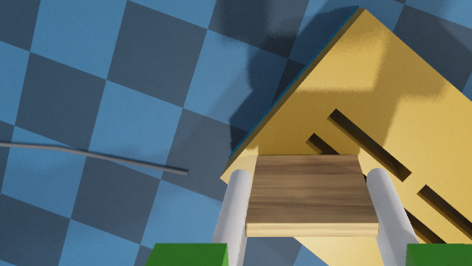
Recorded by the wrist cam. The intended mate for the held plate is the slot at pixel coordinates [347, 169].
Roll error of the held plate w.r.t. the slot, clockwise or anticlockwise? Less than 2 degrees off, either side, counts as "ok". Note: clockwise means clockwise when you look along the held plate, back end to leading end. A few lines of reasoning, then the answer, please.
Across its leading end, its midline runs from (257, 161) to (356, 160)
Matched to the slot, that would run from (268, 130) to (343, 190)
So it's rolled about 41° anticlockwise
=> anticlockwise
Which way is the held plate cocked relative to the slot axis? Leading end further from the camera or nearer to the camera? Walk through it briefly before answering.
If it were straight, the held plate would be seen about 18° from end-on
It's seen about 21° from end-on
Its back end leans 21 - 18 = 3° further from the camera, so its leading end points nearer to the camera
=> nearer
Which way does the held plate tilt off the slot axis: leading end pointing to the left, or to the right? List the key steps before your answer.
Leading end at (306, 160)
50 mm back along its center line: (310, 216)
If it were straight, that would be at (305, 208)
The difference has a component of 4.1 px to the right
At about 3.08 px/mm, that's 4.1 / 3.08 = 1.3 mm
Its back end leans asin(1.3 / 50) = 1° that way, so its leading end points to the left
=> left
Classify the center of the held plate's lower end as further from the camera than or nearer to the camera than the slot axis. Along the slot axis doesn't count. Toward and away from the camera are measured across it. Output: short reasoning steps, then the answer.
Leading end at (306, 160), slot at (347, 169)
Gap along the axis ≈ 2.0 mm
Pushed straight in, it lands at (306, 159)
Its miss has a component of 13.5 px nearer to the camera
Scale that way ≈ 2.25 px/mm
Offset = 13.5 / 2.25 = 6.0 mm
=> nearer
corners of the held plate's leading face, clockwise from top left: (257, 155), (356, 154), (356, 165), (257, 166)
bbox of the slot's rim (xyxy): [304, 132, 389, 204]
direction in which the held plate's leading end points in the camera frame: [0.07, -0.34, 0.94]
